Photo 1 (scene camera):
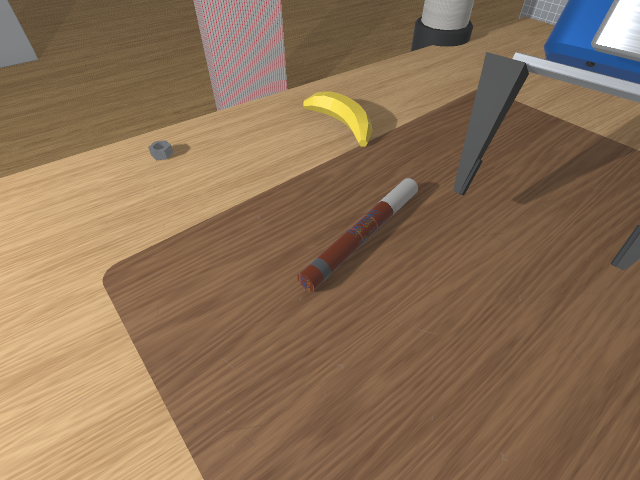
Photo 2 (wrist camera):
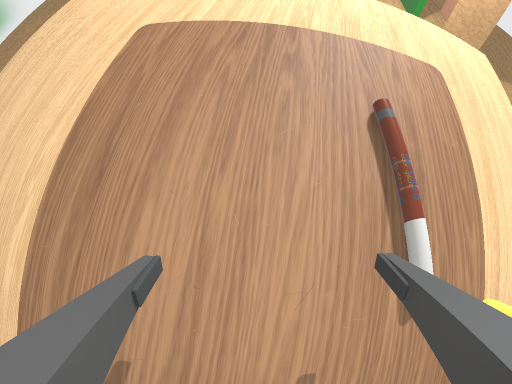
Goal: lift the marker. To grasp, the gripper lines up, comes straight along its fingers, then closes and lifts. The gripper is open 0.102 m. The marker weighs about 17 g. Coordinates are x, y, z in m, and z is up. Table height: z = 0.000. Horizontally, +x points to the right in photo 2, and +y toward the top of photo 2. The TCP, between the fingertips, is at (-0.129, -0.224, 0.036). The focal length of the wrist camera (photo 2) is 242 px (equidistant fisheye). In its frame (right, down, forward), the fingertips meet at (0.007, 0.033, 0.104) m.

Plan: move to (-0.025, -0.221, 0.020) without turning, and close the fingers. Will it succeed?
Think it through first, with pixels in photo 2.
Open fingertips: (365, 257) and (478, 241)
Their height above the table: 0.020 m
Way in: clear.
Between the pads: nothing. They close 0.002 m short of it.
Answer: No

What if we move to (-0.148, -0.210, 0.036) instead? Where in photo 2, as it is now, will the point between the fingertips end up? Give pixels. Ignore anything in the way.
(230, 237)

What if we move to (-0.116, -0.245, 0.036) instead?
(302, 312)

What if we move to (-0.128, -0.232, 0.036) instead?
(274, 284)
